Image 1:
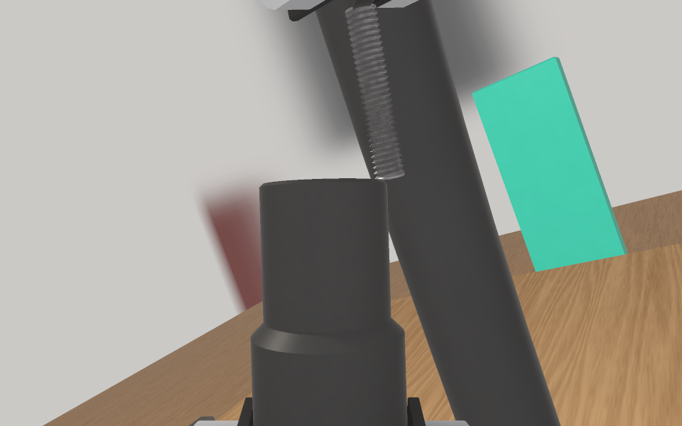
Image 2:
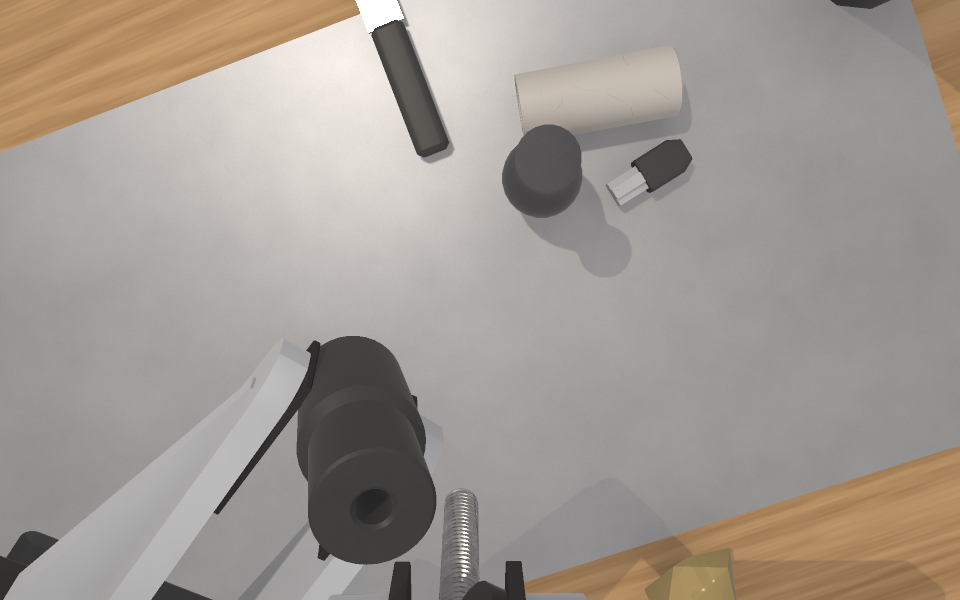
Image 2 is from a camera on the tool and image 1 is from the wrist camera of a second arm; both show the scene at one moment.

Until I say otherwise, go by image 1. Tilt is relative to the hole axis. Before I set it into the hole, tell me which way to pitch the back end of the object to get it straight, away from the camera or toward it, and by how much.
Away from the camera by 10°
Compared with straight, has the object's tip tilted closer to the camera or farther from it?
Farther from the camera.
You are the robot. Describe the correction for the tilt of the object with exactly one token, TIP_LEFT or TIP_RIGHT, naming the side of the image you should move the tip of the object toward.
TIP_LEFT
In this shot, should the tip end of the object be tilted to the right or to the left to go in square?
It should be tilted to the left.
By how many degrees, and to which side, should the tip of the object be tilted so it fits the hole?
9° to the left
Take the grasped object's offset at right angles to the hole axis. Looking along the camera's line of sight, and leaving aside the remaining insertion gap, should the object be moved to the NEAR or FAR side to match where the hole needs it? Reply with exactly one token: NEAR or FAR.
NEAR
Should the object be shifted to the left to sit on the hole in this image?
Yes
